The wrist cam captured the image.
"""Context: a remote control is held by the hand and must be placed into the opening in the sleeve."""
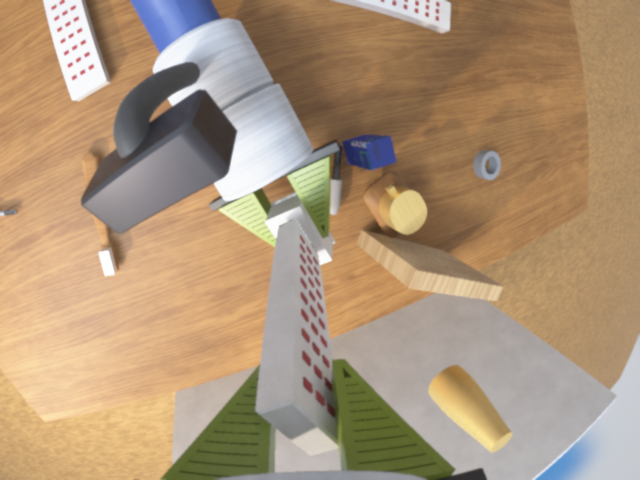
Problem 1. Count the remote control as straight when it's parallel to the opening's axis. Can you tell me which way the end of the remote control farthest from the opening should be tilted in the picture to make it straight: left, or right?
Left
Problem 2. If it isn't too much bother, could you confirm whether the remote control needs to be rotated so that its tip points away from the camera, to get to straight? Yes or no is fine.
No
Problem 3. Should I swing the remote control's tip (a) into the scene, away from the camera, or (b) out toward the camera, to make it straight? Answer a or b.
b
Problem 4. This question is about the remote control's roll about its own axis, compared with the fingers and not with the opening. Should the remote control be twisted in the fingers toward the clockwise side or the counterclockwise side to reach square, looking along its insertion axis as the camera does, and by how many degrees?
the clockwise side, 28 degrees
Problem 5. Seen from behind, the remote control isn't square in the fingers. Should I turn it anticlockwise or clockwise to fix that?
clockwise
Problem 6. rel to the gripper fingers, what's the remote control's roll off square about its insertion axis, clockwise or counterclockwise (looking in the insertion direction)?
counterclockwise
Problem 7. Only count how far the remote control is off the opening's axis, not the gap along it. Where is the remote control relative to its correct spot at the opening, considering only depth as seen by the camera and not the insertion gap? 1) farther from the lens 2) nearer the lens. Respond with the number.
2
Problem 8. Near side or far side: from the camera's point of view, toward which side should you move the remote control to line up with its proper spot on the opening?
Far side
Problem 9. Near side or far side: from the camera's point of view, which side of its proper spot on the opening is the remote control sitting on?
Near side
